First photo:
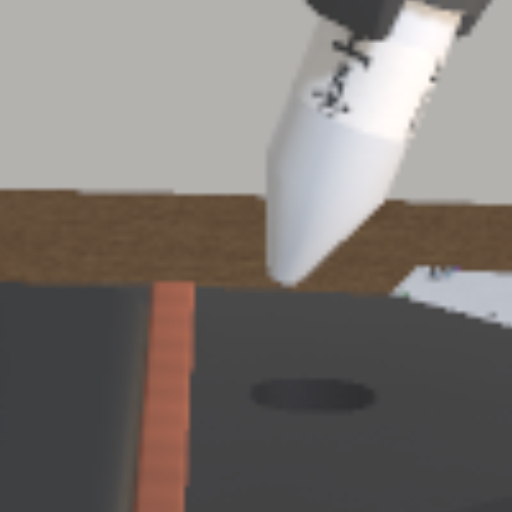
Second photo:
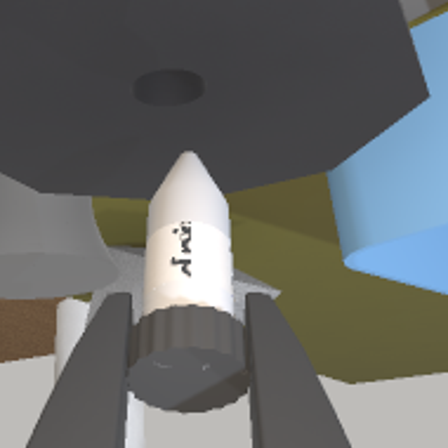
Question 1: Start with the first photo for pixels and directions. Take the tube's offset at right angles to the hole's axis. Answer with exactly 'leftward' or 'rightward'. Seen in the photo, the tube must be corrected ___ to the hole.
rightward
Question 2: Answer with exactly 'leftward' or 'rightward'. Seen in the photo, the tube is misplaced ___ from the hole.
leftward
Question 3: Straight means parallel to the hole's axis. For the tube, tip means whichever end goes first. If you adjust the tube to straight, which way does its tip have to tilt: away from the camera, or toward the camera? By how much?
Toward the camera, 7.0 degrees
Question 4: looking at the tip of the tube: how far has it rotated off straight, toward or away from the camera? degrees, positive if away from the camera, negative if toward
+7.0°
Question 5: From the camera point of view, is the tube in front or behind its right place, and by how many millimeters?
In front, 1.5 mm
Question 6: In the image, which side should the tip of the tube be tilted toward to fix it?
Right
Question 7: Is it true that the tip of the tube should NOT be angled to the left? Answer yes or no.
yes
